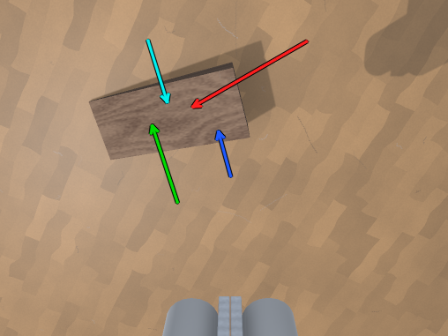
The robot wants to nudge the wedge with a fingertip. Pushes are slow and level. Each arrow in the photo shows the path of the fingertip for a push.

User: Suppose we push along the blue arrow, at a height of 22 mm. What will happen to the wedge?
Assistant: It slides, and turns counterclockwise by about 15° (seen from above).
